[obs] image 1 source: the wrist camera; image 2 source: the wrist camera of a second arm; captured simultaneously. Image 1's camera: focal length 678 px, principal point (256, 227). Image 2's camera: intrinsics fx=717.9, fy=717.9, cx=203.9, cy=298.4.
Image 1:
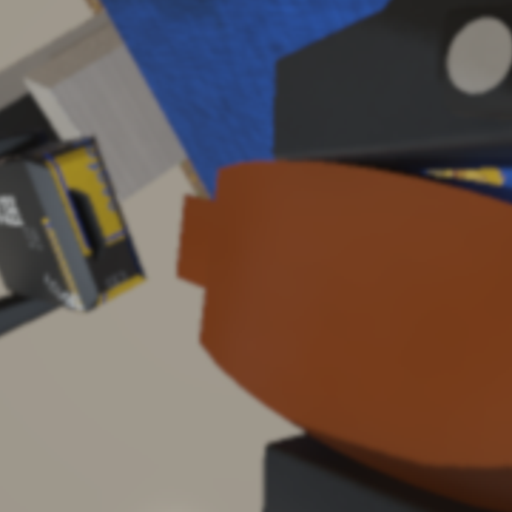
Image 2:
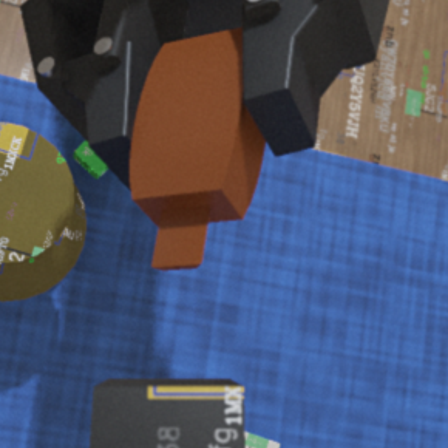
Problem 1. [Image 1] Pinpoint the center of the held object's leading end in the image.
(185, 235)

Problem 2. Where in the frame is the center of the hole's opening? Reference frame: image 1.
(89, 223)

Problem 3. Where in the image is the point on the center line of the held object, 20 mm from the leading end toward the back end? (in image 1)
(286, 268)

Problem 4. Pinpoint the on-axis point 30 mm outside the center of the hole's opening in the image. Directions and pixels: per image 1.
(197, 229)

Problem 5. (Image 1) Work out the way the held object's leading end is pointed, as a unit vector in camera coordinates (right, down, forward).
[-0.64, -0.17, 0.75]

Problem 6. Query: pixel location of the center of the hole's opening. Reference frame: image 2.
(166, 383)

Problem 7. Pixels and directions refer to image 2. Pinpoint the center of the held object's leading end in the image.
(177, 267)

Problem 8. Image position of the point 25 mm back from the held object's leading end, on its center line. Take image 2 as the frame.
(195, 162)

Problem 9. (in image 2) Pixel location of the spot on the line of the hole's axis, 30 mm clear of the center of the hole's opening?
(169, 240)

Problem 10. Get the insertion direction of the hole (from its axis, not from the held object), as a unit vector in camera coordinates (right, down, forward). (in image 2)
[0.00, 0.90, -0.43]

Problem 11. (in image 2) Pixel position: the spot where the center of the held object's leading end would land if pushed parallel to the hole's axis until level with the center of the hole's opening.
(175, 386)

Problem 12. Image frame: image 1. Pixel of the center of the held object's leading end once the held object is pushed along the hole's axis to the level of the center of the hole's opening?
(100, 229)

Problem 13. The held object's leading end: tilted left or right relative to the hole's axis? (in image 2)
left

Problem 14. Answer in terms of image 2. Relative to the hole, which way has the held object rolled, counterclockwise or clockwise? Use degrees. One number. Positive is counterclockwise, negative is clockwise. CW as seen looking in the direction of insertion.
-24

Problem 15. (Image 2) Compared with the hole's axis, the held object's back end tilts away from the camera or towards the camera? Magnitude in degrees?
3 degrees towards

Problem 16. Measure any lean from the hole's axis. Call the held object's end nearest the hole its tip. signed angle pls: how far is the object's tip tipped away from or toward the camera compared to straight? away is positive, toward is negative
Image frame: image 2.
+3°

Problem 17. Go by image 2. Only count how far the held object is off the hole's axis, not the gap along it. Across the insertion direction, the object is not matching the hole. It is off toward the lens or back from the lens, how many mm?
Back from the lens, 1 mm.

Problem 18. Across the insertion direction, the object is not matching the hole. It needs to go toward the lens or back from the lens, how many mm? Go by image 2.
Toward the lens, 1 mm.

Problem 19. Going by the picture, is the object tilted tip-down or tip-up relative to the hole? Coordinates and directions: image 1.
tip-up

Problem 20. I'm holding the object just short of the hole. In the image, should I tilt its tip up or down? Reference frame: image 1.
Down
